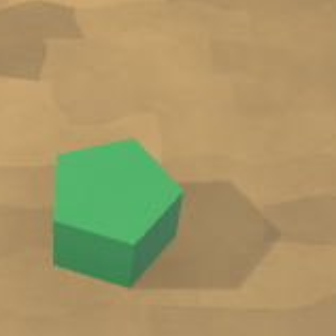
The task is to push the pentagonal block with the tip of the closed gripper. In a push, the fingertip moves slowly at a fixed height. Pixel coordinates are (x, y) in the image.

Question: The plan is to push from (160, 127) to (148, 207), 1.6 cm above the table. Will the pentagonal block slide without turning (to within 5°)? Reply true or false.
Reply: false
